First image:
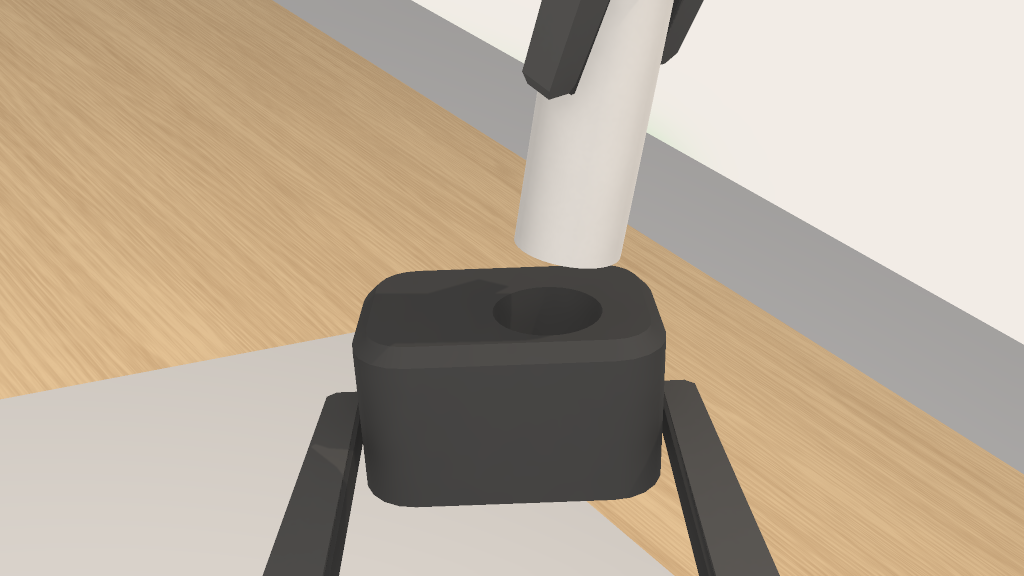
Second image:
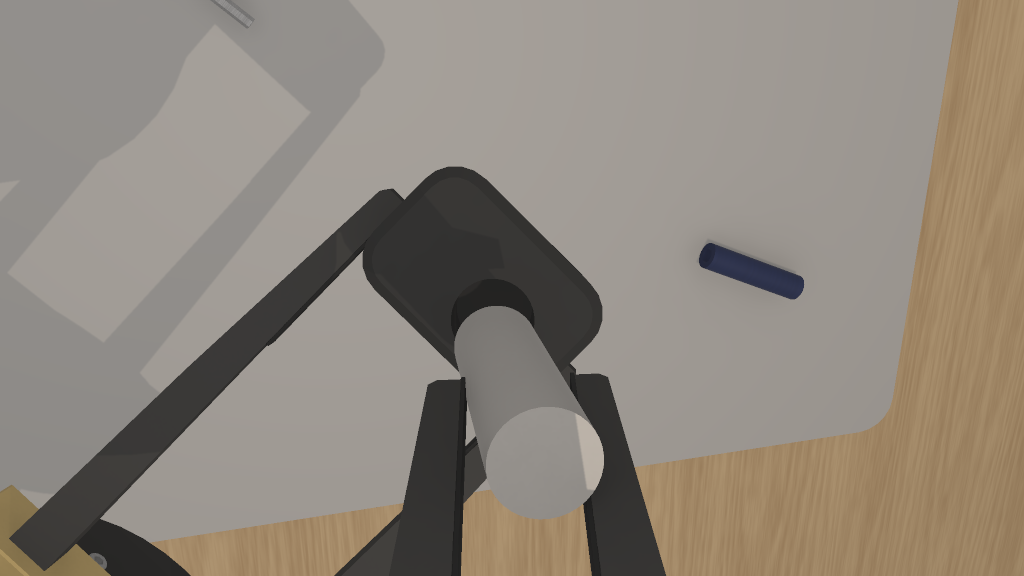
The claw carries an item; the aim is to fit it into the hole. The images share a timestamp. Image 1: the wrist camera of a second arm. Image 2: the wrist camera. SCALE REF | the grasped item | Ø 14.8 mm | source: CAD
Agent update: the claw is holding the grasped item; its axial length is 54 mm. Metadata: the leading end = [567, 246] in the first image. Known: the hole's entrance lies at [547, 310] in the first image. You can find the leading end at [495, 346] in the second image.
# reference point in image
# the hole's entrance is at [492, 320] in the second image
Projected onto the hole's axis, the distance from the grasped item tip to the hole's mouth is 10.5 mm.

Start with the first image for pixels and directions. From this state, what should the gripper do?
Tilt the item's back end 10° to the left, pivoting on its leading end. Move the item 3 mm to the left and 2 mm further from the camera. Then slide it straight in.
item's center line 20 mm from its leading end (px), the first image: [593, 103]
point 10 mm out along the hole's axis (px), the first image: [546, 245]
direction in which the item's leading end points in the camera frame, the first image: [-0.14, 0.90, 0.40]
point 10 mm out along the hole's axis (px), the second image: [491, 327]
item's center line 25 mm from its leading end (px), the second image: [514, 390]
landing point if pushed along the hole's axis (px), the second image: [496, 337]
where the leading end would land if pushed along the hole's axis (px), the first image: [567, 314]
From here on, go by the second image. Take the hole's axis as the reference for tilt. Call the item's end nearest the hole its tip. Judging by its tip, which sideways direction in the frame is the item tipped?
Left
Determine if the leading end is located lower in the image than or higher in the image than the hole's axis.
lower
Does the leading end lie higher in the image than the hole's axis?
no
